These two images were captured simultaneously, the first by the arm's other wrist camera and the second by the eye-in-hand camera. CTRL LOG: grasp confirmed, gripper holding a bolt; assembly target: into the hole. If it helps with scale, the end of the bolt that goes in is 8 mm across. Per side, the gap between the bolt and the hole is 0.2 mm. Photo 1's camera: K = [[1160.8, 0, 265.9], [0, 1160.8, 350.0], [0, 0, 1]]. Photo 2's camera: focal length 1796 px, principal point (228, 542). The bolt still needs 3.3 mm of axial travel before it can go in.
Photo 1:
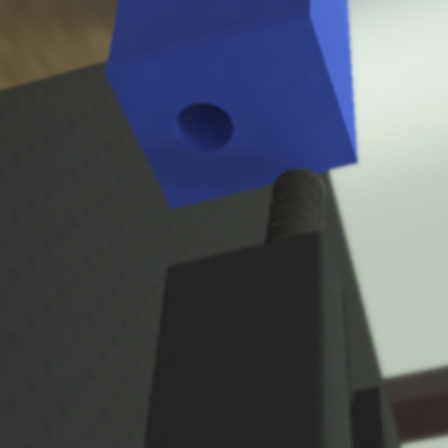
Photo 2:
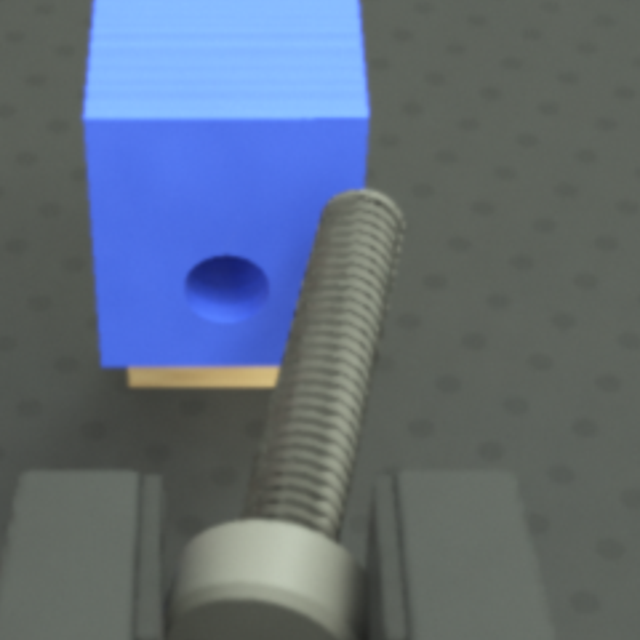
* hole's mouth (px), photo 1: (204, 127)
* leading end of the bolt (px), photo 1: (299, 190)
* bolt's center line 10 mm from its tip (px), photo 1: (295, 224)
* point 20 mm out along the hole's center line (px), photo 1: (196, 218)
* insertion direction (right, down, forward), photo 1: [0.01, -0.73, 0.69]
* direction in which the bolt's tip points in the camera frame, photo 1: [0.07, -0.59, 0.81]
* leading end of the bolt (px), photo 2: (362, 222)
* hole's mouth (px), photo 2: (226, 289)
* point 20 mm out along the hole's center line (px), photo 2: (226, 432)
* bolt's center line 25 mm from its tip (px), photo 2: (318, 406)
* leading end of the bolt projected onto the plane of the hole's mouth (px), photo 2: (360, 200)
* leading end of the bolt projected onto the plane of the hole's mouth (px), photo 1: (299, 176)
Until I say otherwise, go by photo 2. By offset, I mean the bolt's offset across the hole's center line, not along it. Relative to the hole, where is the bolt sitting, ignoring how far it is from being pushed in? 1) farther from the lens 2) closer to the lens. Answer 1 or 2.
2
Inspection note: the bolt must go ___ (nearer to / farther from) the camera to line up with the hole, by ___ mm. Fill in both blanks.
Farther from, 9.8 mm
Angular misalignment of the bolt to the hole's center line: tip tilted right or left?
right
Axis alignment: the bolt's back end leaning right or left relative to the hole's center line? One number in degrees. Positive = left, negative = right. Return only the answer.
+11
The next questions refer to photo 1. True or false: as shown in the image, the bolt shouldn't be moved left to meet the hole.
False
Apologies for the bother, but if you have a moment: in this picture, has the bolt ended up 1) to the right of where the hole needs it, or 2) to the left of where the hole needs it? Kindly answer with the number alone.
1
